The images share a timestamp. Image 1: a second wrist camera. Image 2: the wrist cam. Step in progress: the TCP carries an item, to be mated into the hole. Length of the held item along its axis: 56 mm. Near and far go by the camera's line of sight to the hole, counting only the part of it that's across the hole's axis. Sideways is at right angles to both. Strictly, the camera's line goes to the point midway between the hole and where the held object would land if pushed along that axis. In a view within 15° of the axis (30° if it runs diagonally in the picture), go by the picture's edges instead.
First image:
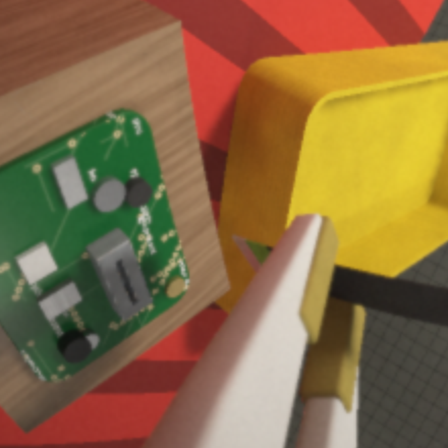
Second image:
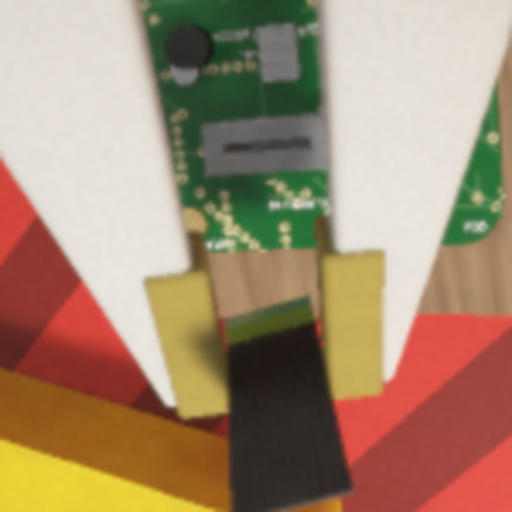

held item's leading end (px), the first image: (246, 256)
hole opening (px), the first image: (127, 283)
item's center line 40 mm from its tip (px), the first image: (405, 299)
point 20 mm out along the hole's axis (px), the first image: (184, 339)
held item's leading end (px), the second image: (268, 308)
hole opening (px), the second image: (266, 146)
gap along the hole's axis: 13.6 mm
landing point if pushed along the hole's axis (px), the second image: (290, 286)
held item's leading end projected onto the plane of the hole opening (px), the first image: (206, 225)
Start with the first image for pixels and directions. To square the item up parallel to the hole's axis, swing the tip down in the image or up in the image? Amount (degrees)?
up, 13°
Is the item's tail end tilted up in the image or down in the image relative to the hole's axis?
up
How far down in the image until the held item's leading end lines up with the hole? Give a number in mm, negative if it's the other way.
22.6
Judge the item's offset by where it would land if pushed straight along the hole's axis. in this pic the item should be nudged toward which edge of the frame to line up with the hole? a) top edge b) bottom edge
b
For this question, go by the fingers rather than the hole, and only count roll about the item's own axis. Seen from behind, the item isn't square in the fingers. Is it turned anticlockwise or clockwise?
anticlockwise
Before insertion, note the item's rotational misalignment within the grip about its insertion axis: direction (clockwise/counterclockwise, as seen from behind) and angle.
Counterclockwise, 10°
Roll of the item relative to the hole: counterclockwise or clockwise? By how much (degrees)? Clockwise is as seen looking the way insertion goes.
counterclockwise, 10°
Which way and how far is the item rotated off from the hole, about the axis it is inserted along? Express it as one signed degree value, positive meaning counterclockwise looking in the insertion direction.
+10°
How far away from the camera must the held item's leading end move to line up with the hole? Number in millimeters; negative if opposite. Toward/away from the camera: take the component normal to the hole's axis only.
-7.2
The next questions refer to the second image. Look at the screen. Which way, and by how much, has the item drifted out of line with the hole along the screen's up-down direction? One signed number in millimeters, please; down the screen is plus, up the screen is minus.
+23.3 mm
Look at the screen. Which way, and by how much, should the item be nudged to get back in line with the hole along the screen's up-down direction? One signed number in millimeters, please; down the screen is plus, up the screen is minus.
-23.3 mm
